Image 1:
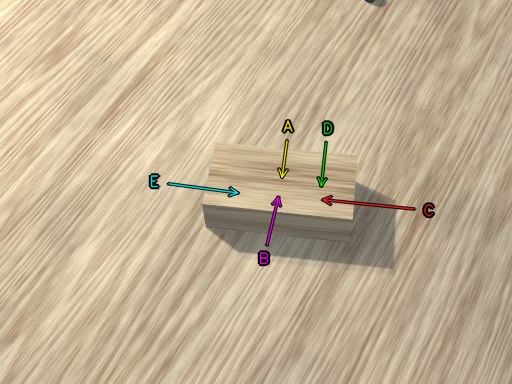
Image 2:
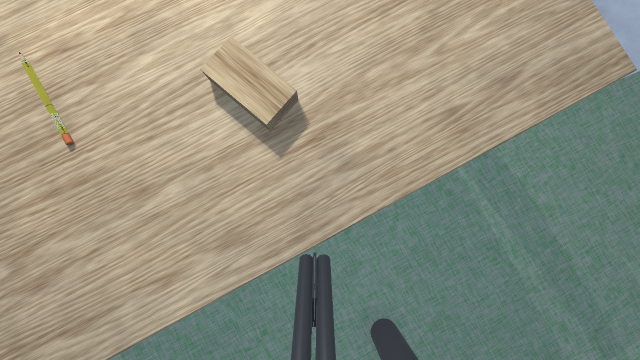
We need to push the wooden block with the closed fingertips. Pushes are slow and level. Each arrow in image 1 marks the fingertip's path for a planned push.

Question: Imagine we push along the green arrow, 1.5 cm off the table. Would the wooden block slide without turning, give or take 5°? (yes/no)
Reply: no
